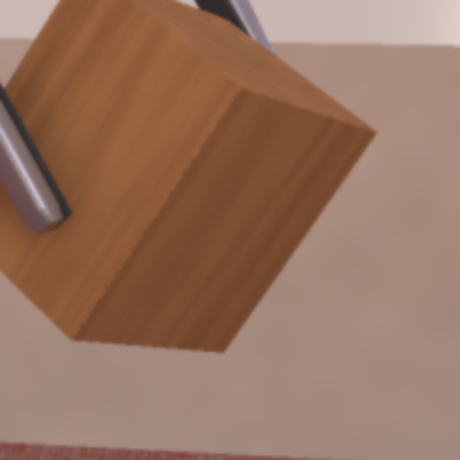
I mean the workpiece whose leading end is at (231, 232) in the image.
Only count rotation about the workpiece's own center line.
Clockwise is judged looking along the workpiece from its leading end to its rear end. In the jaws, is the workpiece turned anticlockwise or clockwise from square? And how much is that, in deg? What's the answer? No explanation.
24 deg clockwise
